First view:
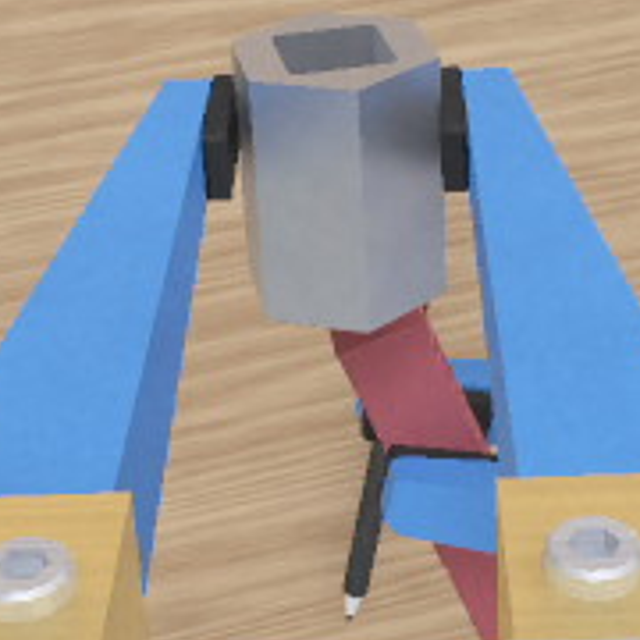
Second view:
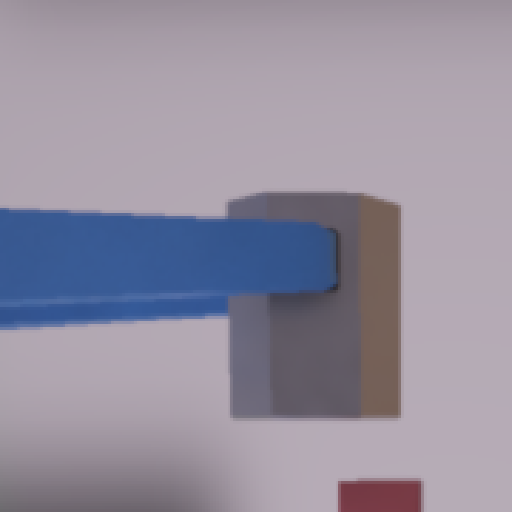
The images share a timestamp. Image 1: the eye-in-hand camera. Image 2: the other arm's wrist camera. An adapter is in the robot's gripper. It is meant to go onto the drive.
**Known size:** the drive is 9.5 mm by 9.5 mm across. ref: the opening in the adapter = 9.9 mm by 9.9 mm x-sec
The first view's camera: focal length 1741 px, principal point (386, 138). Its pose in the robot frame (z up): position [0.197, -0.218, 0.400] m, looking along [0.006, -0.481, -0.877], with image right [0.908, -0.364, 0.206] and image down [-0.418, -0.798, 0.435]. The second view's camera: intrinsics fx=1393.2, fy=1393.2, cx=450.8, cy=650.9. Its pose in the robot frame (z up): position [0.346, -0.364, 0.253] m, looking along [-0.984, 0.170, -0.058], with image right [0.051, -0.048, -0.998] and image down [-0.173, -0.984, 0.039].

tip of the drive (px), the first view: (372, 313)
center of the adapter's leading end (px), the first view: (345, 283)
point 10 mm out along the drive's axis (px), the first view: (334, 237)
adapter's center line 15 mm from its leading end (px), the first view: (338, 142)
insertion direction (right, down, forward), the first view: [0.37, 0.81, 0.46]
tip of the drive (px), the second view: (381, 491)
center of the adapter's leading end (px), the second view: (316, 419)
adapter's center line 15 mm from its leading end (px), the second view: (314, 287)
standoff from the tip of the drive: 9.1 mm
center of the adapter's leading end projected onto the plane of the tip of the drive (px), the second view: (316, 493)
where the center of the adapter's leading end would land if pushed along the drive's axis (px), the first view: (380, 354)
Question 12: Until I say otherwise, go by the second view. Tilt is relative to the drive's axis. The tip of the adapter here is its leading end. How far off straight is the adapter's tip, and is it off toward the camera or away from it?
20°, away from the camera
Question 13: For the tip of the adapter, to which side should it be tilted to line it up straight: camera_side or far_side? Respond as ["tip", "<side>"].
["tip", "camera_side"]
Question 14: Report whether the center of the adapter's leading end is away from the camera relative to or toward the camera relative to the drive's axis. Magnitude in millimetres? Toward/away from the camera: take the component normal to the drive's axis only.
0.8 mm away
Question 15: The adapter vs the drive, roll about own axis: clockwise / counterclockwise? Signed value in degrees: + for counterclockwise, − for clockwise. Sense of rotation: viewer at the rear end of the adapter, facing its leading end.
5
